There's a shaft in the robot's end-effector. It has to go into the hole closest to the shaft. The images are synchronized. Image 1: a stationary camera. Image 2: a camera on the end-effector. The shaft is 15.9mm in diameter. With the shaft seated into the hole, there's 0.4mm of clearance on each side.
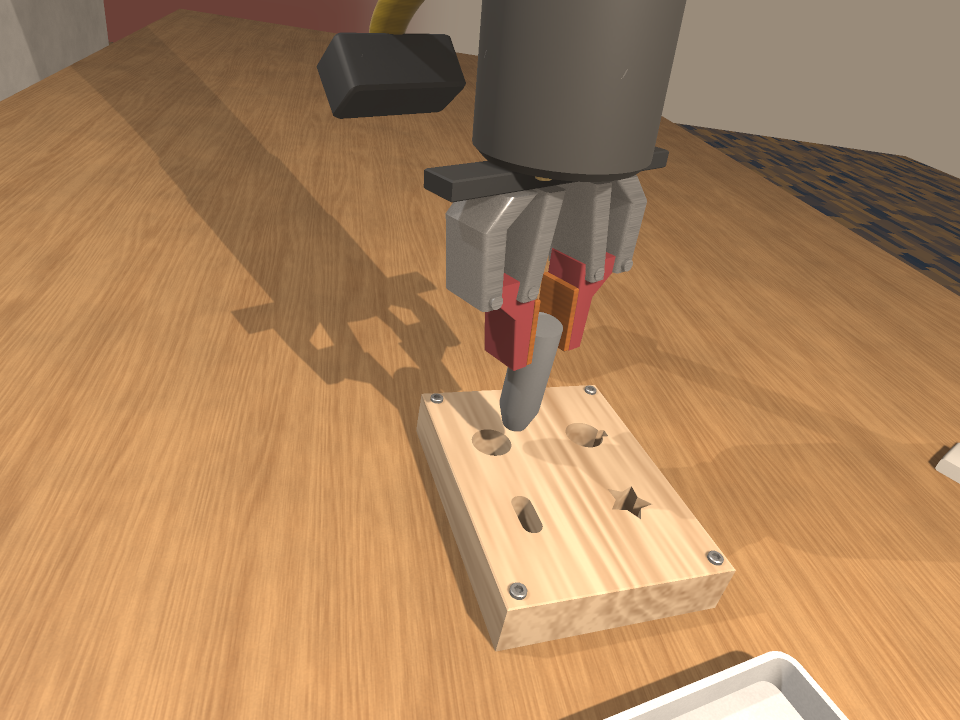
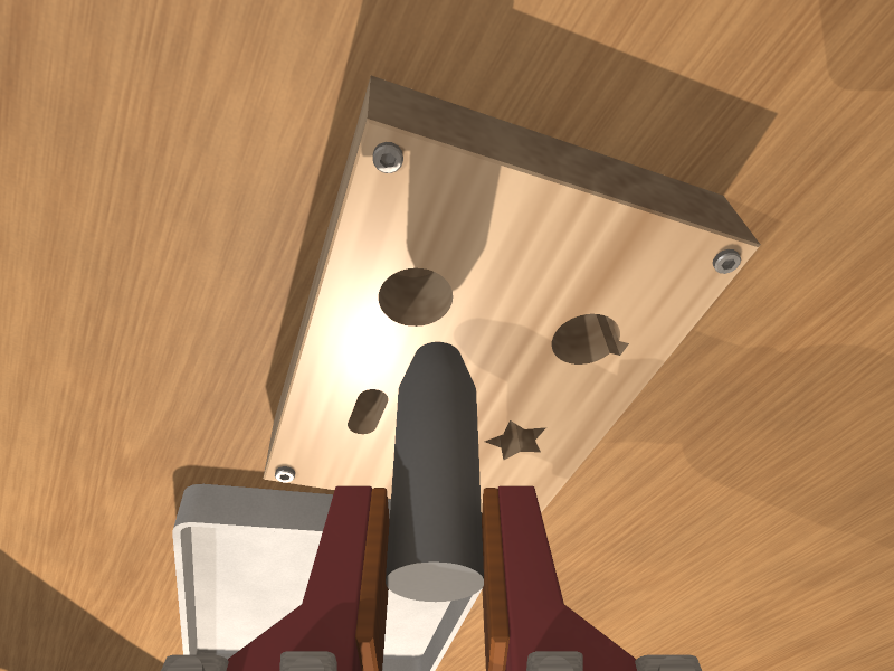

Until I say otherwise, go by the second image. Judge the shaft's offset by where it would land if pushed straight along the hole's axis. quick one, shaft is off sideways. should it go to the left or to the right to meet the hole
to the left
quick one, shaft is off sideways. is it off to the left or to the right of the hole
to the right
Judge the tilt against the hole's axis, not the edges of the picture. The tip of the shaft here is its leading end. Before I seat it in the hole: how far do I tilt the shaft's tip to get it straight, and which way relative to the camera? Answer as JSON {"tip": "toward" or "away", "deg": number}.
{"tip": "away", "deg": 4}
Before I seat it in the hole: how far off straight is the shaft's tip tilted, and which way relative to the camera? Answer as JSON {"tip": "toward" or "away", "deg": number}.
{"tip": "toward", "deg": 4}
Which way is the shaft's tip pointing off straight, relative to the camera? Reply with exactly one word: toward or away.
toward
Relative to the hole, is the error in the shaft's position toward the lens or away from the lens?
Away from the lens
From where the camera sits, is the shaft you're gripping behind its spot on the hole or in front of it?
Behind
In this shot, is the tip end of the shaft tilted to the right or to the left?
It's tilted to the right.
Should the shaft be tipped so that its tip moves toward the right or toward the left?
Its tip should move toward the left.
